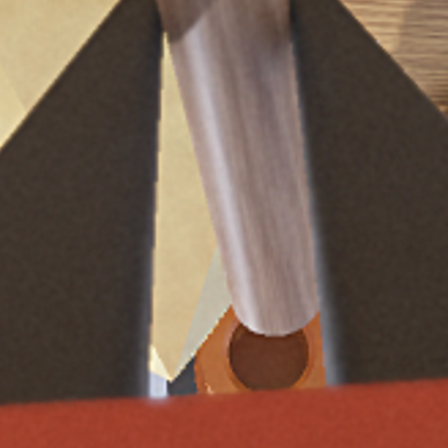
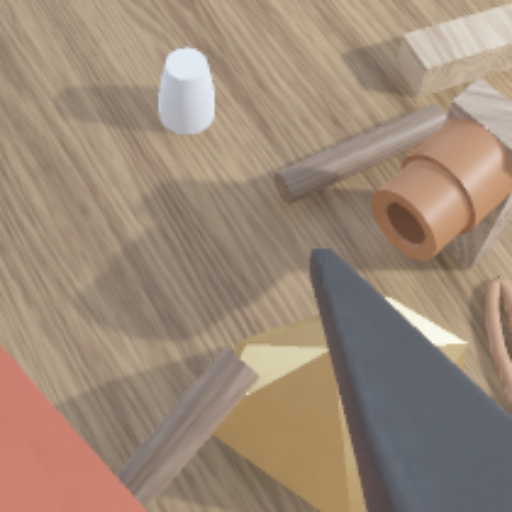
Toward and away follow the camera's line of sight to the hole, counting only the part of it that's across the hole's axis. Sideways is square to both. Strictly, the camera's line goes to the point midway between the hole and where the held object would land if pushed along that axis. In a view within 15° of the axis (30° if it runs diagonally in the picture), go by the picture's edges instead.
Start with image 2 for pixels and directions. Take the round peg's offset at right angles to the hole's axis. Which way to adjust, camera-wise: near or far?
Far.
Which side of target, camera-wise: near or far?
Near.
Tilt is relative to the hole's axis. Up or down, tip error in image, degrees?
Up 9°
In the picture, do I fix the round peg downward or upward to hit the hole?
Fix it downward in the picture.
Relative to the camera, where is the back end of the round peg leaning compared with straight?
Away from the camera
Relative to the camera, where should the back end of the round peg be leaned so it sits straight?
Toward the camera
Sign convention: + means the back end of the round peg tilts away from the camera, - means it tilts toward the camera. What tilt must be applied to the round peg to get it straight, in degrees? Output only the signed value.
-15
